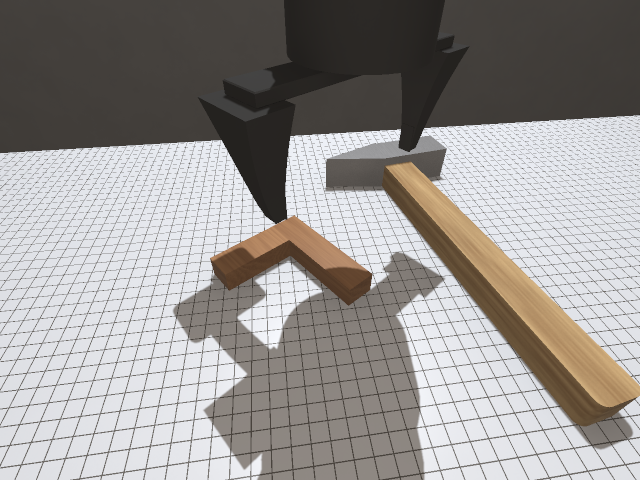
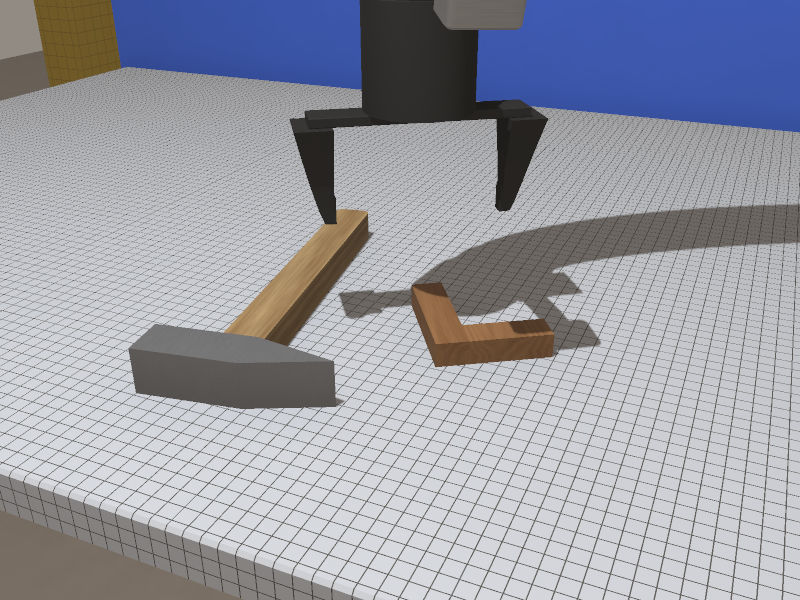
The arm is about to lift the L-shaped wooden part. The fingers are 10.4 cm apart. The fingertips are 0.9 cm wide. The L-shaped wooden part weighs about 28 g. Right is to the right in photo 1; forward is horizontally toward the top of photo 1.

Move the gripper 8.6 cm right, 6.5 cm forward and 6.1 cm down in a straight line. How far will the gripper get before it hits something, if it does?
All the way
